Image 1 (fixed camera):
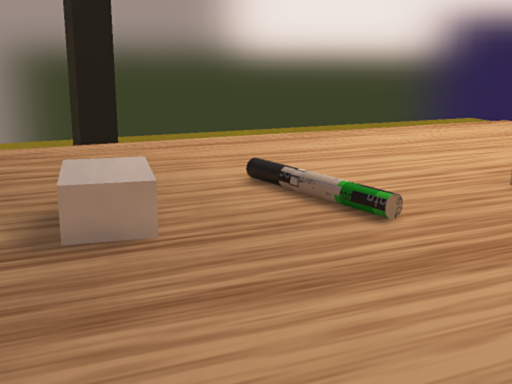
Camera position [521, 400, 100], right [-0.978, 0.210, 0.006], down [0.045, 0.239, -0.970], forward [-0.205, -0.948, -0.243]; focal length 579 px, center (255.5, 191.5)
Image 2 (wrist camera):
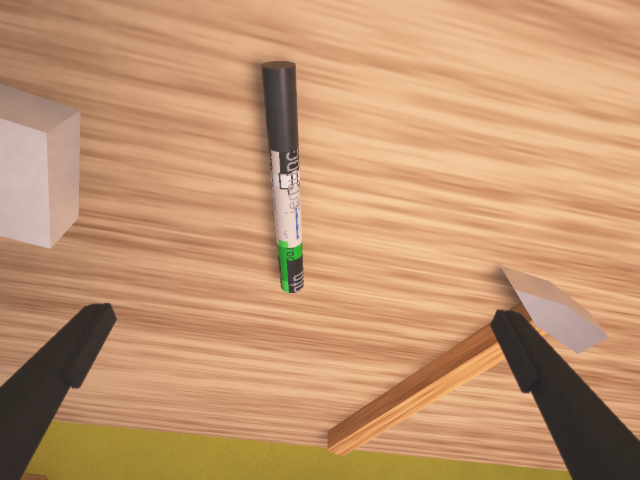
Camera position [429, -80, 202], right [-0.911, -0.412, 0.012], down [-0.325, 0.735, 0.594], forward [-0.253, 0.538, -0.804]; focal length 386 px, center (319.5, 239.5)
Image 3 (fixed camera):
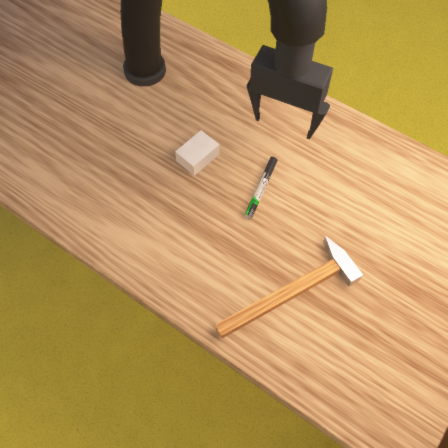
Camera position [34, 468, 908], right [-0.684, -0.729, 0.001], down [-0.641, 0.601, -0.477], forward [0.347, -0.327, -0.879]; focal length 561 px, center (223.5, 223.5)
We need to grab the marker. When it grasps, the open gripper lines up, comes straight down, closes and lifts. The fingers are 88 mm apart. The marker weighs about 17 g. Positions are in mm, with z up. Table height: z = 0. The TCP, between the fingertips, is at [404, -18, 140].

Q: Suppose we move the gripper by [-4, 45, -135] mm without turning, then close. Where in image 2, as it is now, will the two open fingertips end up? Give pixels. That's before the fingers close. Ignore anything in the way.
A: [210, 189] and [362, 193]

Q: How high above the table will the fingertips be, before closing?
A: 5 mm

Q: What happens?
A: It's held firmly, and lifts cleanly.
